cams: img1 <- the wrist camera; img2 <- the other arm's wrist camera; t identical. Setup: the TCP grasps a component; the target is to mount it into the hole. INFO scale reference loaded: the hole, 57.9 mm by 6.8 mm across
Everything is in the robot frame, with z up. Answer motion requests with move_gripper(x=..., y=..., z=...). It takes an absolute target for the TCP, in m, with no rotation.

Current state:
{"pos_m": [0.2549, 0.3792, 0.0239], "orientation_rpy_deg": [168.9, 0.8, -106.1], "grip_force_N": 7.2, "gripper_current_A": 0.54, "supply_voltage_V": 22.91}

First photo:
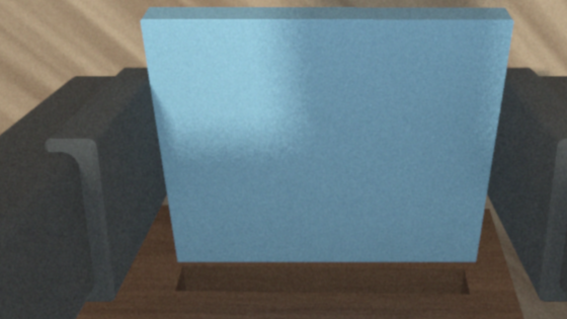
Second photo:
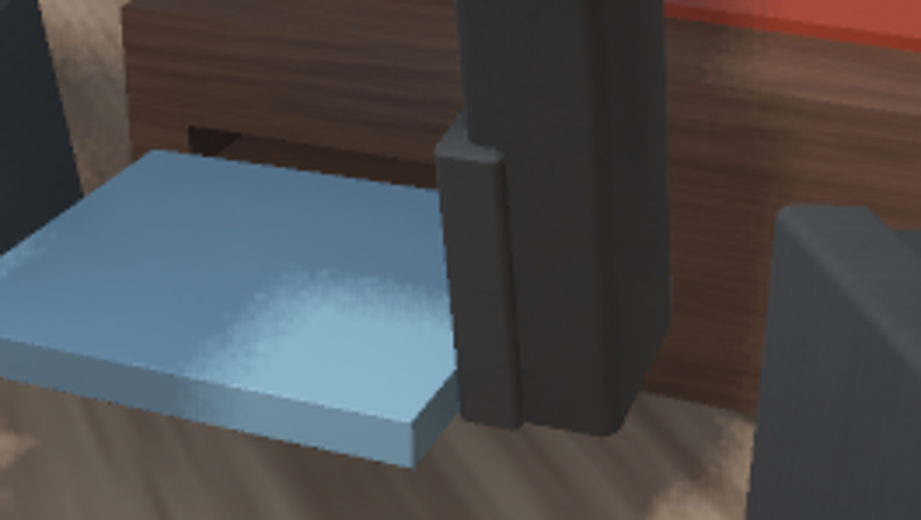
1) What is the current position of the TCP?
[0.2549, 0.3792, 0.0239]
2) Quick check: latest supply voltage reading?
22.91 V
